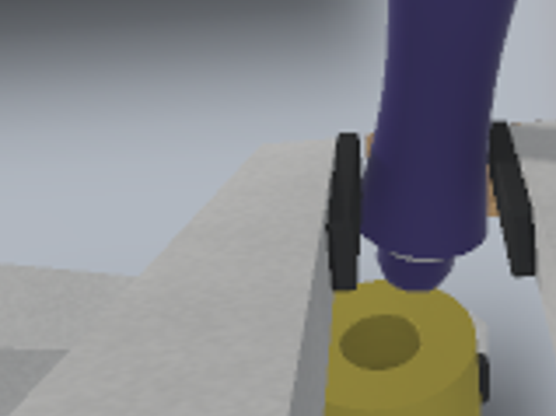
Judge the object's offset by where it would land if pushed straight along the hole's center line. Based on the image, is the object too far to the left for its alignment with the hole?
No

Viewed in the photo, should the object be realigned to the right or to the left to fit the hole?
Left

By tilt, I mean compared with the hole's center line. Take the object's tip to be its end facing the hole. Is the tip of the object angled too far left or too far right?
Too far left

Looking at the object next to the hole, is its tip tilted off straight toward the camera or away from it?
Its tip is tilted off toward the camera.

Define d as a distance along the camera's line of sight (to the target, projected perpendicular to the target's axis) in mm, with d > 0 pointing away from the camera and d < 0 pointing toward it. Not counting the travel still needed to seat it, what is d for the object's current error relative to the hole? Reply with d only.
2.1
